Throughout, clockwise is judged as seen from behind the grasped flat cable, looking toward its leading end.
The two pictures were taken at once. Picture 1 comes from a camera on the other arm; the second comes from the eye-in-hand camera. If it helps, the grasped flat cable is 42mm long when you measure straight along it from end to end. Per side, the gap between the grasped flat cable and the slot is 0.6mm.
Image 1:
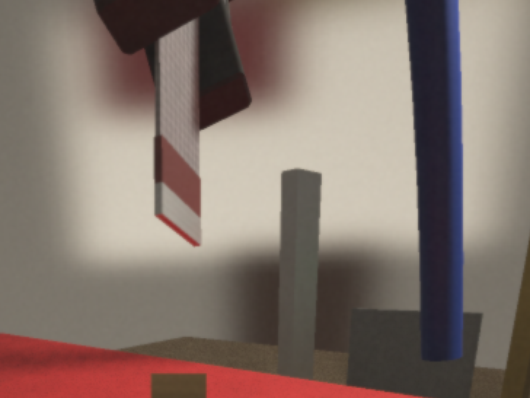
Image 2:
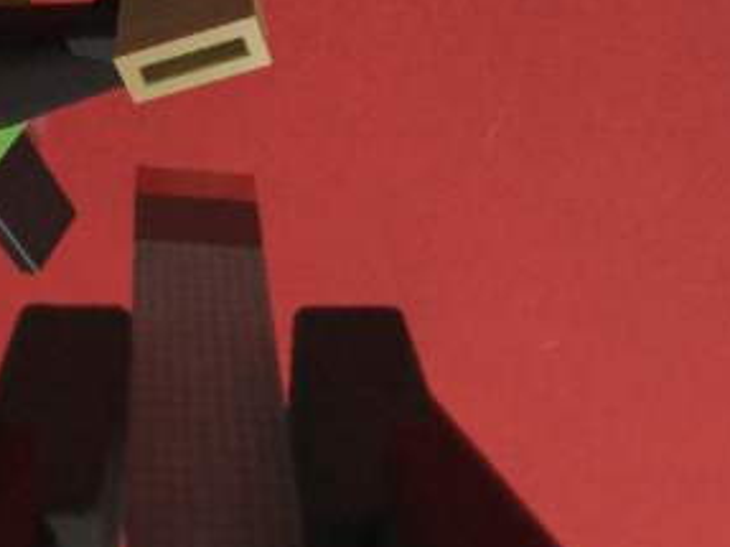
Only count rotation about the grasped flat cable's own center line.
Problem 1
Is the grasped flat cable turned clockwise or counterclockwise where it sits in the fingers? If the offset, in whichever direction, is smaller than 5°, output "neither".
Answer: Clockwise
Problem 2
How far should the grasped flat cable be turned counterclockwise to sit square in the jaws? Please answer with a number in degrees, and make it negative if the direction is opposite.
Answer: 8
